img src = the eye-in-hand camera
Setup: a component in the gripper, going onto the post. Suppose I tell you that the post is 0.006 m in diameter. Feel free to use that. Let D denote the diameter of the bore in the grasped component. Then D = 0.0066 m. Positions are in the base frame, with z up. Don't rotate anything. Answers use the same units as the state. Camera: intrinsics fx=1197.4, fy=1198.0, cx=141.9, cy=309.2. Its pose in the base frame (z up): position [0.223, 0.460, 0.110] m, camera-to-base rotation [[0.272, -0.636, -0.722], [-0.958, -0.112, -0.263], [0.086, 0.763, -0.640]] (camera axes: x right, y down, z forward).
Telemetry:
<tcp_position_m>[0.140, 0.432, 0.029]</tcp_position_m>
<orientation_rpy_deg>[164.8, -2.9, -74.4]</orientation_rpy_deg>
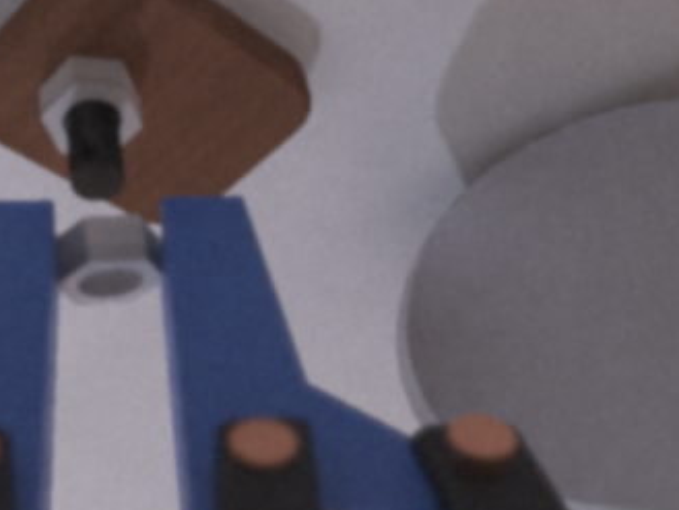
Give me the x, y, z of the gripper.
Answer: [0.140, 0.432, 0.029]

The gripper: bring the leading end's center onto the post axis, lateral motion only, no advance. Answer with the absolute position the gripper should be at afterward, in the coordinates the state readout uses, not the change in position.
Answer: [0.140, 0.432, 0.029]
